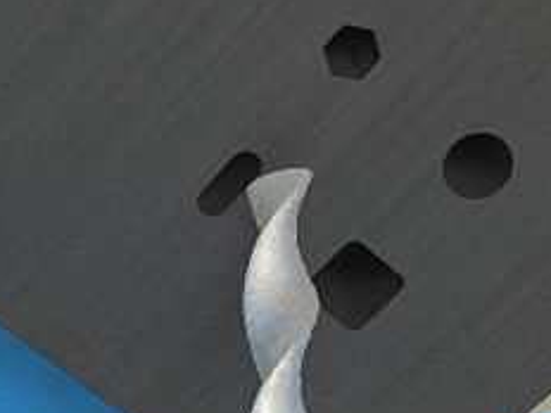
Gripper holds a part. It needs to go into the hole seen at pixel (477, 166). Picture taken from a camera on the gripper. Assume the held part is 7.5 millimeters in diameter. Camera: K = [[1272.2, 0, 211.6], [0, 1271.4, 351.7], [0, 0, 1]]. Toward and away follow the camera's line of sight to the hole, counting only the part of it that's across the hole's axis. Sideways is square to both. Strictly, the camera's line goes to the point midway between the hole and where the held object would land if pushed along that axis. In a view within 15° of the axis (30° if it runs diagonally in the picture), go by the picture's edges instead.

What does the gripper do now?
Tilt the part's rear end 12° right and 22° closer to the camera, pivoting on its leading end. Shift the part 20 mm right and 9 mm farther from the camera. Then slide it straight in.
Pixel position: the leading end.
(279, 182)
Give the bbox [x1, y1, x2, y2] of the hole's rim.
[442, 132, 513, 199]
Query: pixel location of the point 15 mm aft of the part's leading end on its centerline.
(281, 293)
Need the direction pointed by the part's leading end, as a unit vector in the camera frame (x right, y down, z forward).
[0.02, -0.81, 0.59]
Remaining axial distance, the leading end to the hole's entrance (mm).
4 mm
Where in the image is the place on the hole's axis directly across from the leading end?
(486, 181)
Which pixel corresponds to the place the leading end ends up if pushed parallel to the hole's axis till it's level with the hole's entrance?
(276, 167)
